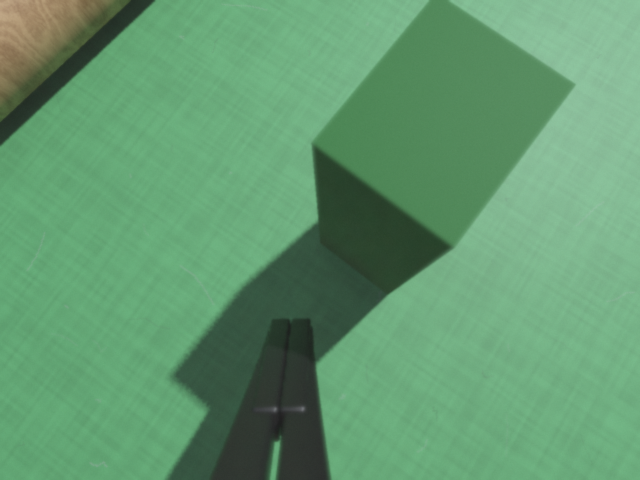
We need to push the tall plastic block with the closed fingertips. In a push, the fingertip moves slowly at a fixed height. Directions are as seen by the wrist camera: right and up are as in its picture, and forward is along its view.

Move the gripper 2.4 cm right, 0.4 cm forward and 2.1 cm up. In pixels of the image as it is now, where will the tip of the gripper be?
(377, 254)

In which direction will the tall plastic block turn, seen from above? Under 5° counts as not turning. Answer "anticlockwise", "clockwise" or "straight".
anticlockwise
